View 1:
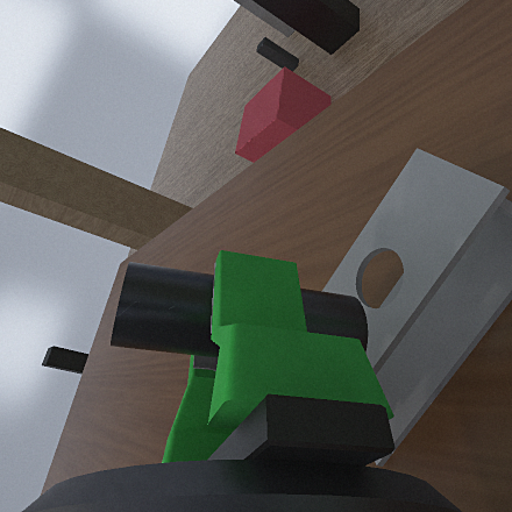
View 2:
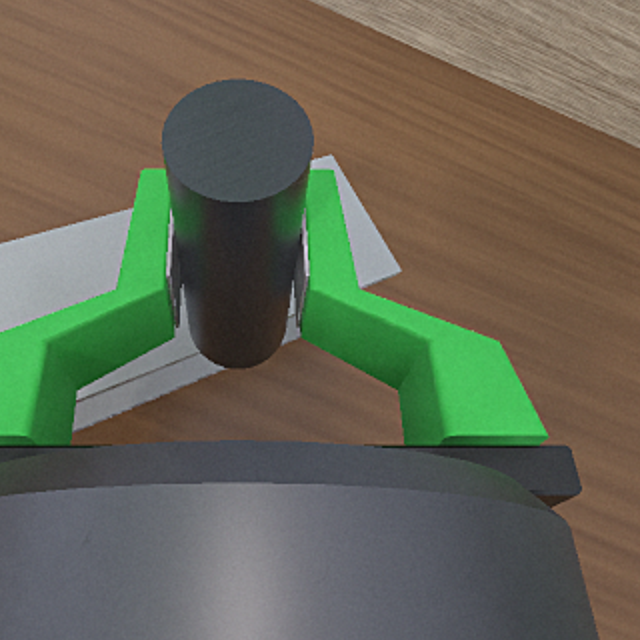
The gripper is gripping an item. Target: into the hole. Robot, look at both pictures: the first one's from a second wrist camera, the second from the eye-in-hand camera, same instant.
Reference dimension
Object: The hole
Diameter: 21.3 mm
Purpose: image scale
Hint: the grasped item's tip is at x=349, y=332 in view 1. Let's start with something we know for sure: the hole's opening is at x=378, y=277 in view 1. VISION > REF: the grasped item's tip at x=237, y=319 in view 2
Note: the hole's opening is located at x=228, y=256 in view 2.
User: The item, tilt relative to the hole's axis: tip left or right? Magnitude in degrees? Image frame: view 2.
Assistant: Right, 17°
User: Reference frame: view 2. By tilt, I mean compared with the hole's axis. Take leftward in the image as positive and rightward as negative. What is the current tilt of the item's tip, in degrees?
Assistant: -17°
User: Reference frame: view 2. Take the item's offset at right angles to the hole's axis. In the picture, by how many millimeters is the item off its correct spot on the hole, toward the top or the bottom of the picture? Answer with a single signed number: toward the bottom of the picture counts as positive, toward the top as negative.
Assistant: +23 mm
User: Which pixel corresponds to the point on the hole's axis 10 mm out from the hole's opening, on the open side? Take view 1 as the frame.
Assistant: x=357, y=268
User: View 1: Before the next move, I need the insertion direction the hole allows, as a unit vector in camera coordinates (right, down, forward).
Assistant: [0.83, 0.41, 0.39]
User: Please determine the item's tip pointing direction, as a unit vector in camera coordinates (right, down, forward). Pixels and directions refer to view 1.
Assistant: [0.96, 0.20, 0.20]
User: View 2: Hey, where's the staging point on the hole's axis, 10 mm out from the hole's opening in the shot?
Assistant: x=240, y=238
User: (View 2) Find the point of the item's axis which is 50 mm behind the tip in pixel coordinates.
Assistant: x=237, y=194
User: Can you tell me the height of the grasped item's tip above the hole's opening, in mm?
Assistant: 17 mm
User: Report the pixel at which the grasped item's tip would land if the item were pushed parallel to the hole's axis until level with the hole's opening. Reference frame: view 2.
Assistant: x=215, y=346
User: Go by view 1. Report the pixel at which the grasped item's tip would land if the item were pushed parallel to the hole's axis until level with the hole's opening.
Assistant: x=389, y=346
